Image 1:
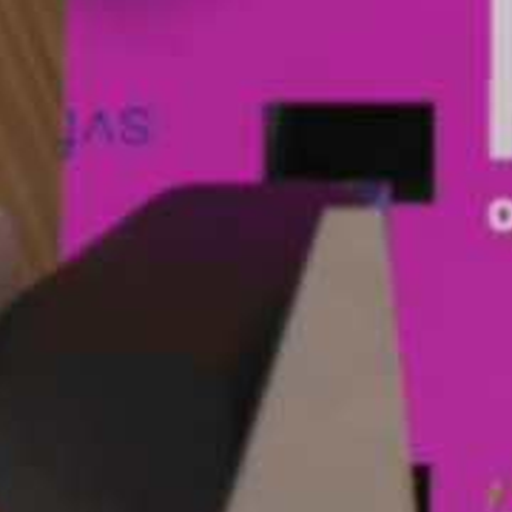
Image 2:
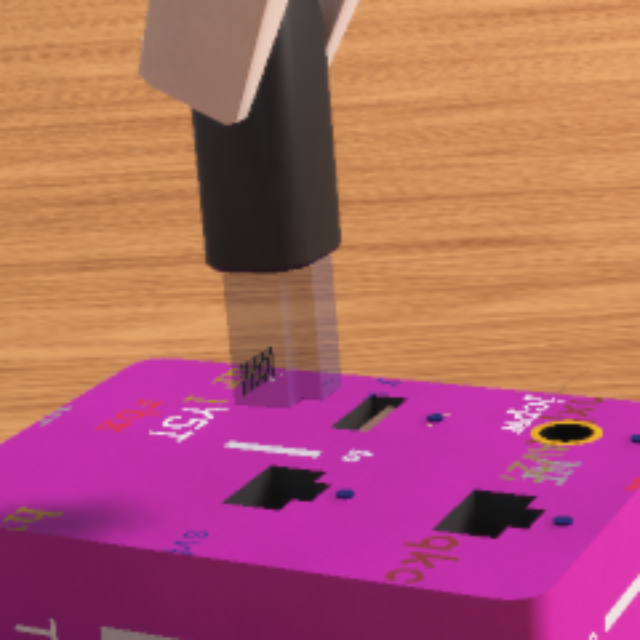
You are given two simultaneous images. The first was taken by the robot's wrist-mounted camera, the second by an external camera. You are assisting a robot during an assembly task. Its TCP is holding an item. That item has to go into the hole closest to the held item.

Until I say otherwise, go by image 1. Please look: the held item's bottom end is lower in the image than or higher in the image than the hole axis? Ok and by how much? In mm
Lower, 2.7 mm
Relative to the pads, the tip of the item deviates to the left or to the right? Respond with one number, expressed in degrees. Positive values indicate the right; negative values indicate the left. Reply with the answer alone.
-3
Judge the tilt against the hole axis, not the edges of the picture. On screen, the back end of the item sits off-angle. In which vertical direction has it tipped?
Up
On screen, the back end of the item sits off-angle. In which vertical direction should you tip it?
Down
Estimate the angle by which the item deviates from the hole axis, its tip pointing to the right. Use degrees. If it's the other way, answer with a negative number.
-2
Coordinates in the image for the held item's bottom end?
(298, 233)
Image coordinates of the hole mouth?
(348, 153)
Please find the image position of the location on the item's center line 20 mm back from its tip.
(234, 307)
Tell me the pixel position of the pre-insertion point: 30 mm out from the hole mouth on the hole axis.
(250, 262)
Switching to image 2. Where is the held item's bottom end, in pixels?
(286, 392)
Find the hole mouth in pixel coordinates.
(274, 487)
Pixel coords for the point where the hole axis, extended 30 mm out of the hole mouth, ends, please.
(256, 225)
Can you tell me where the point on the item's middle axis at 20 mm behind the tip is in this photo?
(270, 211)
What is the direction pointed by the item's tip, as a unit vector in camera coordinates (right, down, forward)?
[0.10, 0.95, 0.29]
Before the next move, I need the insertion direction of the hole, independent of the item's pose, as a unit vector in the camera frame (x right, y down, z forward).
[0.08, 0.94, 0.33]
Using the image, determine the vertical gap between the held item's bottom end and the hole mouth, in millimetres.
11.8 mm
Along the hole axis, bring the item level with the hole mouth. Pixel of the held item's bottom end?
(293, 493)
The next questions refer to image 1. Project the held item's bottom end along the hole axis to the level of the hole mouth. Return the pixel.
(333, 193)
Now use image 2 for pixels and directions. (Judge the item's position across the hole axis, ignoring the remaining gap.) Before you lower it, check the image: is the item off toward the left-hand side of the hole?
No
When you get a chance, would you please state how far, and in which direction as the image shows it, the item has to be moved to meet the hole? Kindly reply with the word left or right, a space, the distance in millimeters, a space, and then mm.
left 2.0 mm
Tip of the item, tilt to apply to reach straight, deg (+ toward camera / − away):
-2°
